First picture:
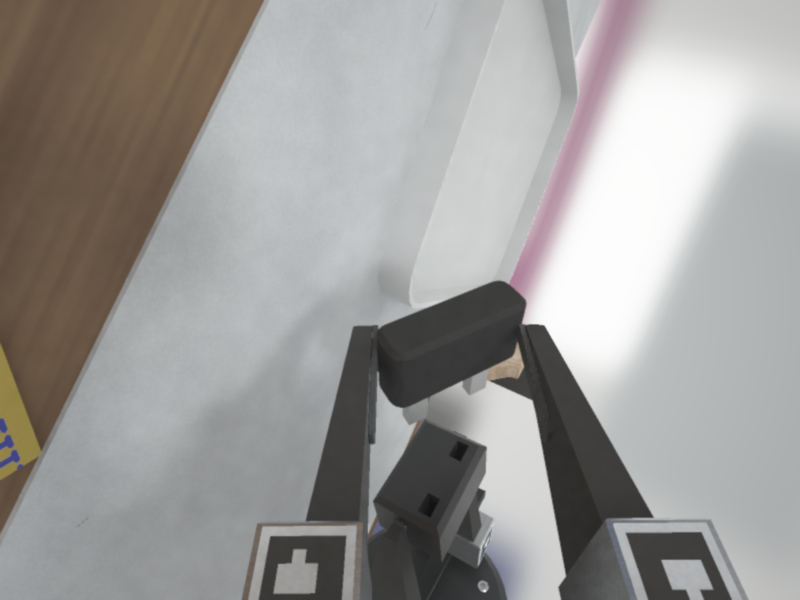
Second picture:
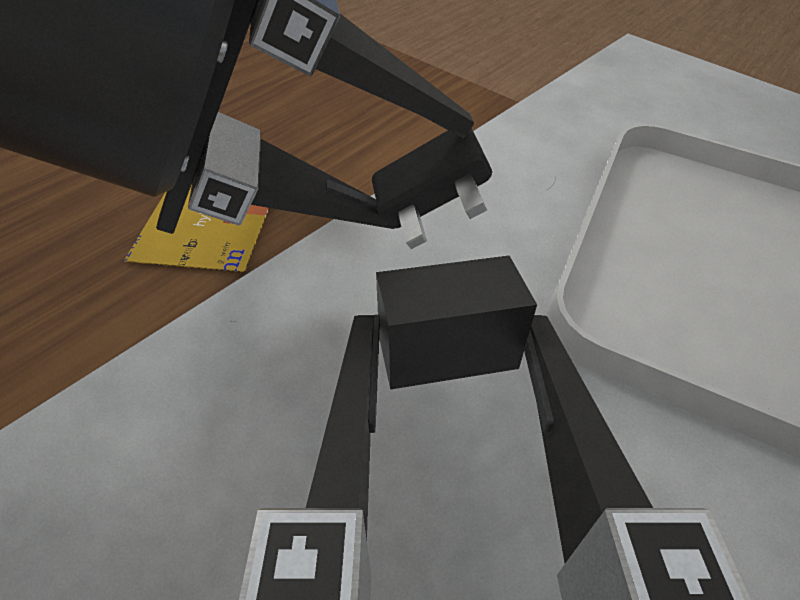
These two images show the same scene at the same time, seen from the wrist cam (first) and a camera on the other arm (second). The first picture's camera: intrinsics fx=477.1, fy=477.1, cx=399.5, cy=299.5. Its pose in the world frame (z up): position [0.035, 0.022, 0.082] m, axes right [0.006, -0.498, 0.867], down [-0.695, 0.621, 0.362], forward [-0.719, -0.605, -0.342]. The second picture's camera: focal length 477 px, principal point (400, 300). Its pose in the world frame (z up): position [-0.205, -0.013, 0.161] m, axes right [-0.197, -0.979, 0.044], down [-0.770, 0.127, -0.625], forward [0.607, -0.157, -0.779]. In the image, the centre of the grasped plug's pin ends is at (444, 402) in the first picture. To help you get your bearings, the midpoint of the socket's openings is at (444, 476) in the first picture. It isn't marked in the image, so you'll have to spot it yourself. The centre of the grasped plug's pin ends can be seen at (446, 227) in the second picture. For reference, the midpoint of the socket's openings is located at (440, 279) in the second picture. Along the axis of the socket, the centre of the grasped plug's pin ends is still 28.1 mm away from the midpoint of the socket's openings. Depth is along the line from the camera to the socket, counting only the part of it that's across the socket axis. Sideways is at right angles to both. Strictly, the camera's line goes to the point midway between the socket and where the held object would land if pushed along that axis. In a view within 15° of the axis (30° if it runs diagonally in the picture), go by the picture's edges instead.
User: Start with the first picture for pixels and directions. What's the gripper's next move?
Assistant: Swing the grasped plug's tail end 5° left, pivoting on its leading end. Roll it 30° counterclockwise, as seen from its tail end. Move the grasped plug 0.0016 m left and 0.0100 m towards the camera. Then push it straight in.
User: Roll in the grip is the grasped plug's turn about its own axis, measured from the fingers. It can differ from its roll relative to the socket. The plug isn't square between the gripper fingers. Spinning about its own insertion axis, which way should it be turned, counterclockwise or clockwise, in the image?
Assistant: clockwise
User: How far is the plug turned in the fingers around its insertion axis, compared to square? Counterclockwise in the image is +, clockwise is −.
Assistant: 29°
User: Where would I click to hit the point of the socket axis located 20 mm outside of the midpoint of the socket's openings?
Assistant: (442, 444)
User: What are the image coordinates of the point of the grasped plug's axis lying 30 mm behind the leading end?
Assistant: (451, 337)
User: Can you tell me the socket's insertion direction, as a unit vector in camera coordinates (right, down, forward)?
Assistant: [0.10, 0.74, 0.66]
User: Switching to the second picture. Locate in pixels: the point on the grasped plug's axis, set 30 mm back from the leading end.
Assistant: (427, 173)
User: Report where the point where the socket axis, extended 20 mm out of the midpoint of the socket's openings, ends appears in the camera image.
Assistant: (424, 236)
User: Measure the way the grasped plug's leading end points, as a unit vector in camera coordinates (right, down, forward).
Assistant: [0.16, 0.75, -0.64]
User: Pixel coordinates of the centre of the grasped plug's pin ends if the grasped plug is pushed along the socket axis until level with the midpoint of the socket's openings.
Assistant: (471, 285)
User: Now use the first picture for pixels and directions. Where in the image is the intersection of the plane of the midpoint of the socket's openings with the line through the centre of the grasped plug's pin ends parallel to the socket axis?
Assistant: (447, 450)
